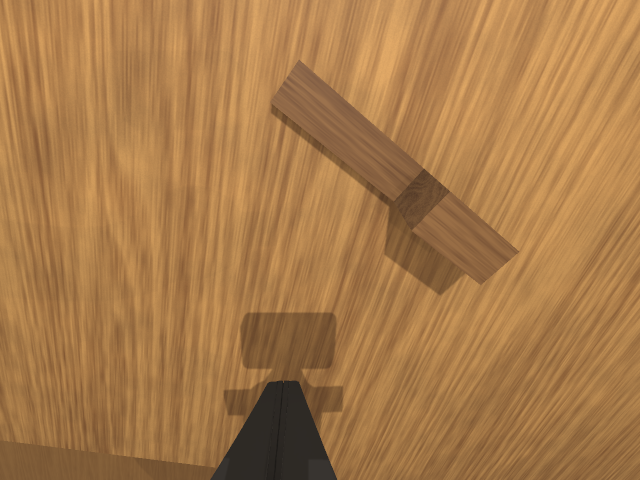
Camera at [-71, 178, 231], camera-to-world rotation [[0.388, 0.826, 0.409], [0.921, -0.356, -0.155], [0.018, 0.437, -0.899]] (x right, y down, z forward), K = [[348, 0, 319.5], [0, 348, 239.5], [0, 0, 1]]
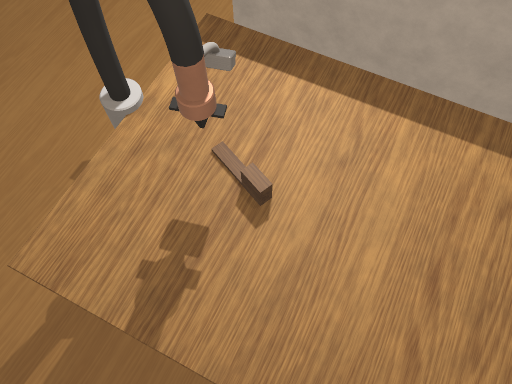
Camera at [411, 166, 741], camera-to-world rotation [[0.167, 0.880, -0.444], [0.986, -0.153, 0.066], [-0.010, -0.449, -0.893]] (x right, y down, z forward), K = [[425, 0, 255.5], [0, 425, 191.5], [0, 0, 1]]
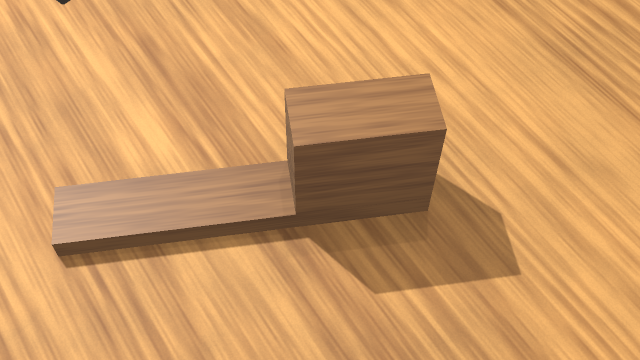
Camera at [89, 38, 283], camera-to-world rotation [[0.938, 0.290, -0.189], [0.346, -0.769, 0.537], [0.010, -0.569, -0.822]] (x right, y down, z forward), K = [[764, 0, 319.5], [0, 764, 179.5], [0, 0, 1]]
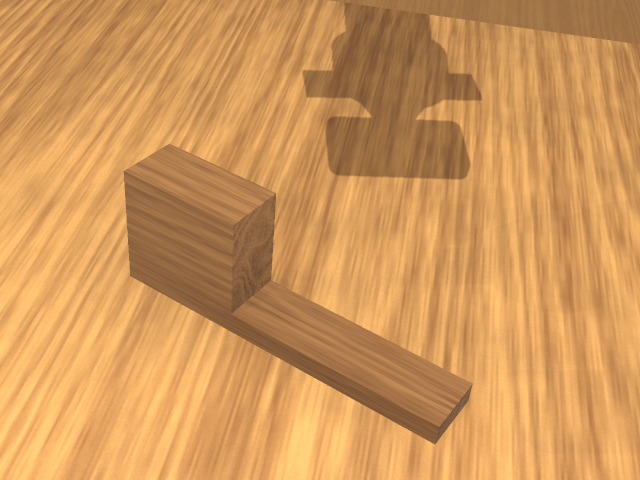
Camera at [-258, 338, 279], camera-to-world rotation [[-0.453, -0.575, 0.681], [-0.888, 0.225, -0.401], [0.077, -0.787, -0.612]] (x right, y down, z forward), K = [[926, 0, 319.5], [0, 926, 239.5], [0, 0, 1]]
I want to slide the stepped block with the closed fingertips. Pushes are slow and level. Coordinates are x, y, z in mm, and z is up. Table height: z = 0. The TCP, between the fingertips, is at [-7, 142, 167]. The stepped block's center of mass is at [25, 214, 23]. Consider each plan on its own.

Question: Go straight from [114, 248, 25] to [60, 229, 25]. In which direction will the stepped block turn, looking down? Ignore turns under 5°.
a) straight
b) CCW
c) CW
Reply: a

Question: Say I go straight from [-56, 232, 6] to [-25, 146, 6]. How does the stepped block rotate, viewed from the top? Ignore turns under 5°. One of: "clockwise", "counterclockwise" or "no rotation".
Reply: counterclockwise
